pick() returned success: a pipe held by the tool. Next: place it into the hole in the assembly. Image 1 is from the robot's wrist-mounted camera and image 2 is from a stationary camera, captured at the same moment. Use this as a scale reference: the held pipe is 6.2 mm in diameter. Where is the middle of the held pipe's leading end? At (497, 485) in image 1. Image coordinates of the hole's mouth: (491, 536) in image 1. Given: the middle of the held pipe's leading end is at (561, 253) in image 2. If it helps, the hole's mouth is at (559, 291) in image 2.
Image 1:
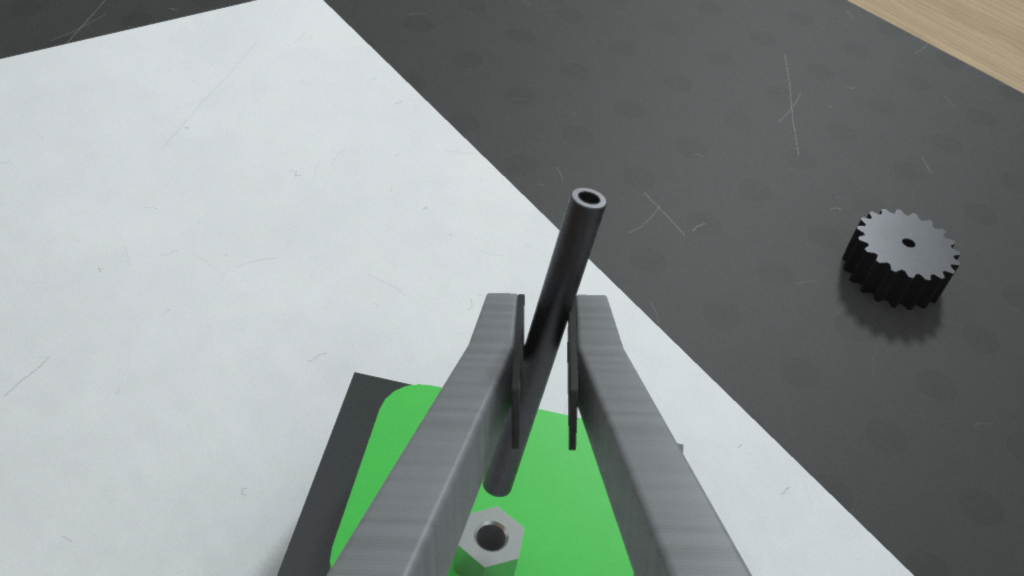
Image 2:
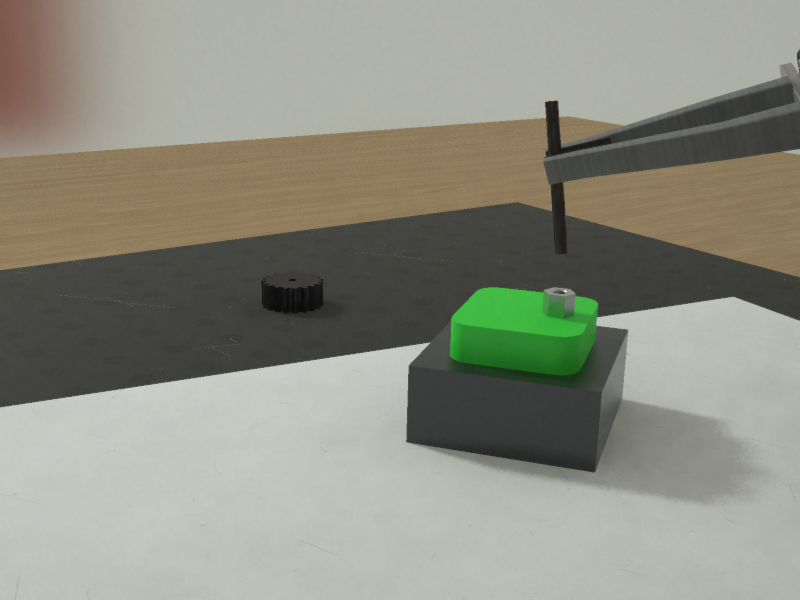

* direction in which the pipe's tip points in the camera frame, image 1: [-0.22, 0.77, 0.60]
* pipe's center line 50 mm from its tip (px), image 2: (554, 148)
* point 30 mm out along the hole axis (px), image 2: (563, 231)
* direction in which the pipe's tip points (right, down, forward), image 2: [0.09, 0.98, 0.17]
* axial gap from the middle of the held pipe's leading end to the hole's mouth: 19 mm
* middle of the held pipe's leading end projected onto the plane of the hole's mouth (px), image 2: (558, 292)
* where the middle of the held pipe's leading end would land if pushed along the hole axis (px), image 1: (487, 534)
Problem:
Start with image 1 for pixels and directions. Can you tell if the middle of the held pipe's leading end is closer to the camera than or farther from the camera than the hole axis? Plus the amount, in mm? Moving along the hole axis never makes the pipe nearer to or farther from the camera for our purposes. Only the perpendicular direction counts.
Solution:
0 mm
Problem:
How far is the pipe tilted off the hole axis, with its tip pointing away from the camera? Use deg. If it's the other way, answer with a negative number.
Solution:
-8
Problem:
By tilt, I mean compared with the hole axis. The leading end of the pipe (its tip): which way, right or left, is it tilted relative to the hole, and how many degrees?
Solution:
Left, 4°
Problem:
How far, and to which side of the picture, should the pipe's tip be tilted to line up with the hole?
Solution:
4° to the right
